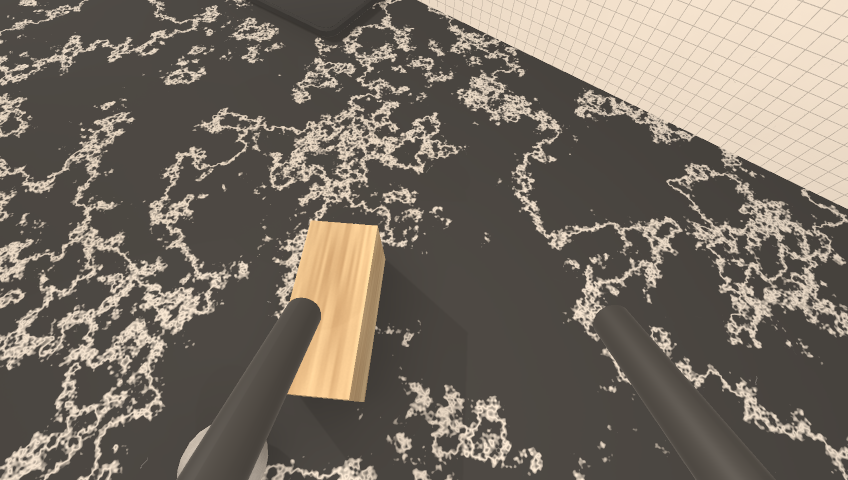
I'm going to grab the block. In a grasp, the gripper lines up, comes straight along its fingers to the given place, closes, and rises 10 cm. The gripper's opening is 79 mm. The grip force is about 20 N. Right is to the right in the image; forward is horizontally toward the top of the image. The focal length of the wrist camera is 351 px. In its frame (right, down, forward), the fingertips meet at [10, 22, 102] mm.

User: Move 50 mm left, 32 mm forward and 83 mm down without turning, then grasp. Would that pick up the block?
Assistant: Yes

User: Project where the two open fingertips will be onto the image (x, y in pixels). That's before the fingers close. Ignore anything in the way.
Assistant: [275, 292] and [421, 295]

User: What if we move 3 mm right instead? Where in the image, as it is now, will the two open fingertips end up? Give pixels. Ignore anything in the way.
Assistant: [333, 312] and [604, 318]

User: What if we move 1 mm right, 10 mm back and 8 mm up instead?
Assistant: [312, 342] and [618, 349]

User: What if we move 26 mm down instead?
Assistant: [340, 330] and [560, 335]
